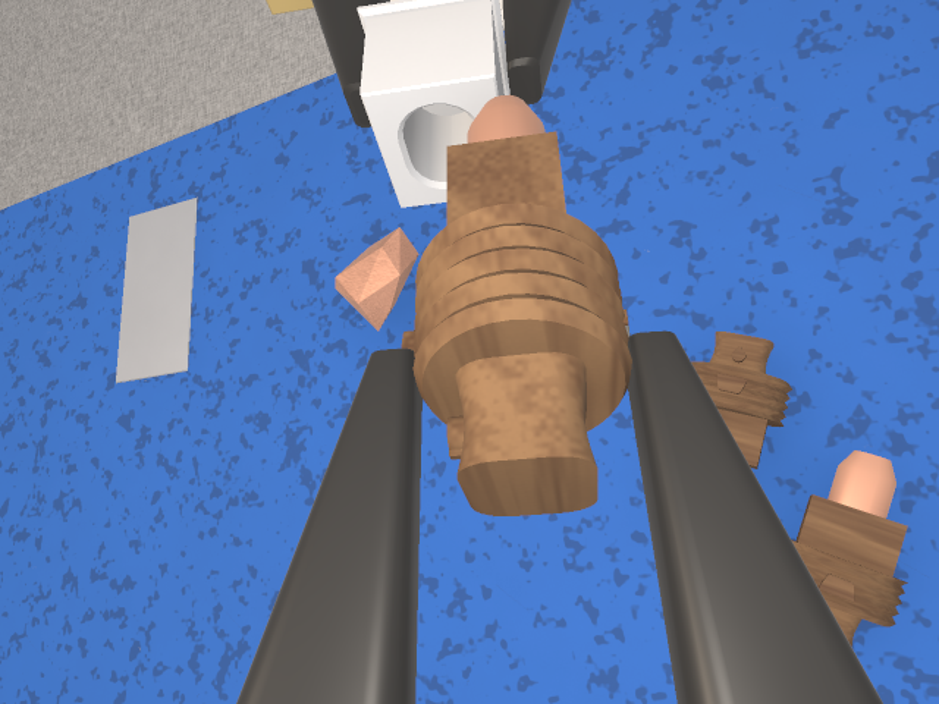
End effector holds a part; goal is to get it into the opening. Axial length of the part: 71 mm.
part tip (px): (506, 122)
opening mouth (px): (443, 149)
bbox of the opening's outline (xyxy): [403, 108, 481, 185]
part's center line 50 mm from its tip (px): (521, 355)
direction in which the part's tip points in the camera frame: [-0.02, -0.86, 0.51]
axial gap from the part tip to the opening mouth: 1 mm
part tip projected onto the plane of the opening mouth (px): (506, 120)

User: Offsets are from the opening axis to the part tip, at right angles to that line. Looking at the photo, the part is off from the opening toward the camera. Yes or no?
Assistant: Yes

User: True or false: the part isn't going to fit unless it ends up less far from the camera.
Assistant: False
